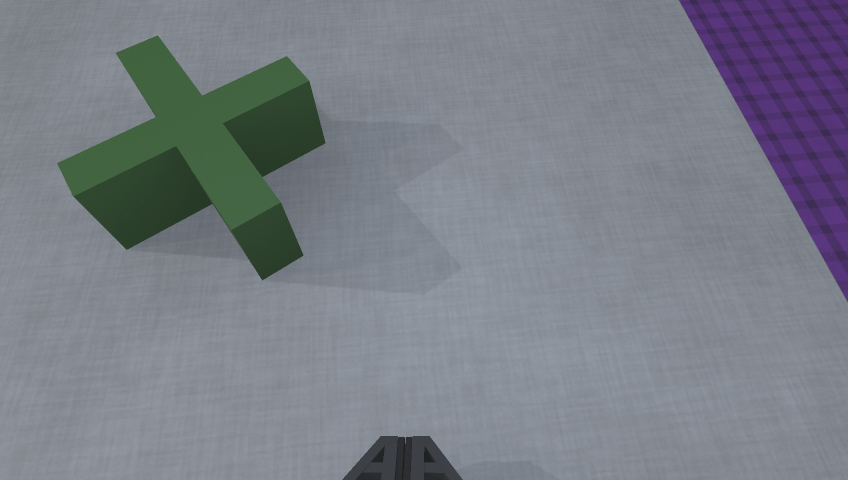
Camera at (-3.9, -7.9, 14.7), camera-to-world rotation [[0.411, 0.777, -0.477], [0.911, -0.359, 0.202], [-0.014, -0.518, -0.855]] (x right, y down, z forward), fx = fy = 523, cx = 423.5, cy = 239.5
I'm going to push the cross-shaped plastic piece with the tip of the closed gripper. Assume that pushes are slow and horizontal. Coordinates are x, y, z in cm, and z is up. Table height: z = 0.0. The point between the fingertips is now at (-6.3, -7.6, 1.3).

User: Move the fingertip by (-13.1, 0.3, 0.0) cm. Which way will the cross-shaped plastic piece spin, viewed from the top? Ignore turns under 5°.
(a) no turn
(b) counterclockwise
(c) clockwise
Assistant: b
